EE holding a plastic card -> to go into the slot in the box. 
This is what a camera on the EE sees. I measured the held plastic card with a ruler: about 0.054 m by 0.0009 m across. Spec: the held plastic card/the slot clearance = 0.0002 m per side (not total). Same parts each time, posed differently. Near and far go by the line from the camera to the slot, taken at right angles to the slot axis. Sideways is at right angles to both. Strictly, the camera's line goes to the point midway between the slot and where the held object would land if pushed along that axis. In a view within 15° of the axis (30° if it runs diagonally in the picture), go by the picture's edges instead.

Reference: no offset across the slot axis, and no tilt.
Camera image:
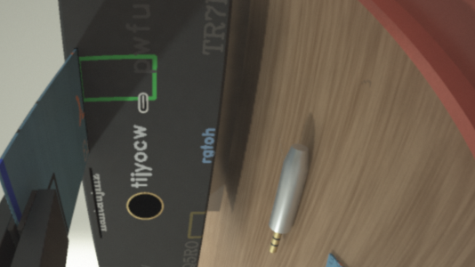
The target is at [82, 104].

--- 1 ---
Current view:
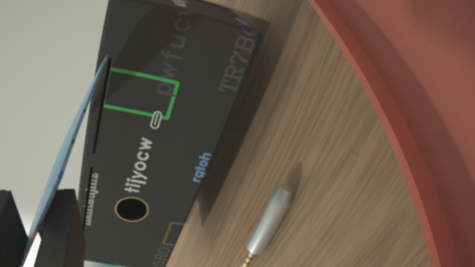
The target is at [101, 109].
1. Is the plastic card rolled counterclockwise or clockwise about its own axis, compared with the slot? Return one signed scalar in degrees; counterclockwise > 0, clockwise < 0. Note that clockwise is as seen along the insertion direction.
-17

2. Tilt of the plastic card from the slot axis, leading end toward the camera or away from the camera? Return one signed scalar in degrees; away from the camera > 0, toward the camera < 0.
0

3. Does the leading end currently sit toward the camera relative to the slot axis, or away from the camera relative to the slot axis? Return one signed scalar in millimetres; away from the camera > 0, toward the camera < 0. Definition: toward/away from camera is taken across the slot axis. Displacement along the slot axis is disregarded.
-4.9

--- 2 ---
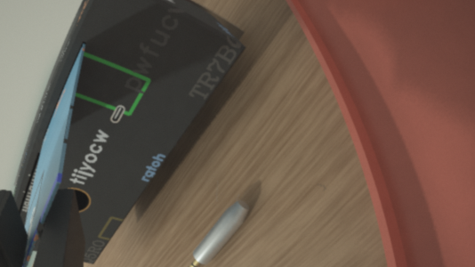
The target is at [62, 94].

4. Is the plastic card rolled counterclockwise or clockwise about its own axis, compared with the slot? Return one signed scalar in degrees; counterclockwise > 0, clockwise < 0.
0

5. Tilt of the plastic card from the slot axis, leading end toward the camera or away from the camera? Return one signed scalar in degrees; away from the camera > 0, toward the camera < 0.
0

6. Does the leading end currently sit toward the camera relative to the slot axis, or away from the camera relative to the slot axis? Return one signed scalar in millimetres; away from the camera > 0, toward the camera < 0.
0.2

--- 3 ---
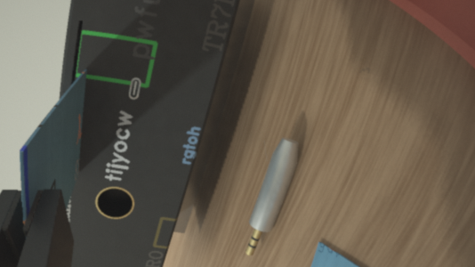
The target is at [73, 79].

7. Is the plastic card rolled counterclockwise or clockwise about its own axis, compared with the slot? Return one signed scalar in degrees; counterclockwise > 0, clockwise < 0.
2

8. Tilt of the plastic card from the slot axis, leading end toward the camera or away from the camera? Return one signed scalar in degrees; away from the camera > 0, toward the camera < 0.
1

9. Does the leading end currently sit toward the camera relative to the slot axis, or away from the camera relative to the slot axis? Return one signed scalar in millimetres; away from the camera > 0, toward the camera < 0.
17.0
